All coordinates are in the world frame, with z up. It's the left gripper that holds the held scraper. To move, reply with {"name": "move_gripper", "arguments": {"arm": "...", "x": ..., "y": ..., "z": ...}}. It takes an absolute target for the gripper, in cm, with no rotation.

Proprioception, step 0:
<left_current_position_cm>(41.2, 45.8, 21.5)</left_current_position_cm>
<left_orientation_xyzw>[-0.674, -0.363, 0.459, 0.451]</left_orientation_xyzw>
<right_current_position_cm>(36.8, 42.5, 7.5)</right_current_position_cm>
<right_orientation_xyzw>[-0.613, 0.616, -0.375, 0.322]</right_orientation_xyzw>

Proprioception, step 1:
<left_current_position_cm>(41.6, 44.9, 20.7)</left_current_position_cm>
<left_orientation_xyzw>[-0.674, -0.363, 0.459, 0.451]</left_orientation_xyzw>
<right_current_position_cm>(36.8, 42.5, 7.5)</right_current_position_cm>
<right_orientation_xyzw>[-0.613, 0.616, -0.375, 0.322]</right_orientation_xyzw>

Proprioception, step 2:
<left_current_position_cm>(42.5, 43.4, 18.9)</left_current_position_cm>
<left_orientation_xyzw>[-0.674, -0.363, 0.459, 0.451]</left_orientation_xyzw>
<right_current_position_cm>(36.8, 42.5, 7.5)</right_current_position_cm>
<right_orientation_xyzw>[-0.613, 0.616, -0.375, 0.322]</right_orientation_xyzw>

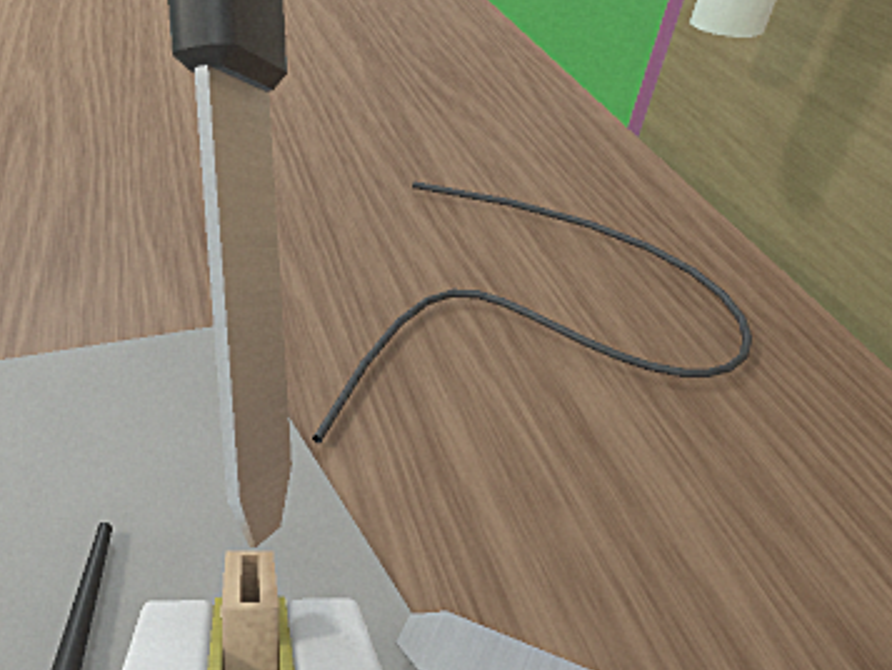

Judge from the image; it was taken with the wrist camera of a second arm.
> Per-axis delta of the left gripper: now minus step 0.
(1.3, -2.4, -2.6)
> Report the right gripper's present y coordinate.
42.5 cm
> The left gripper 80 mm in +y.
{"name": "move_gripper", "arguments": {"arm": "left", "x": 42.5, "y": 51.4, "z": 18.9}}
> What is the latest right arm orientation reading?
[-0.613, 0.616, -0.375, 0.322]
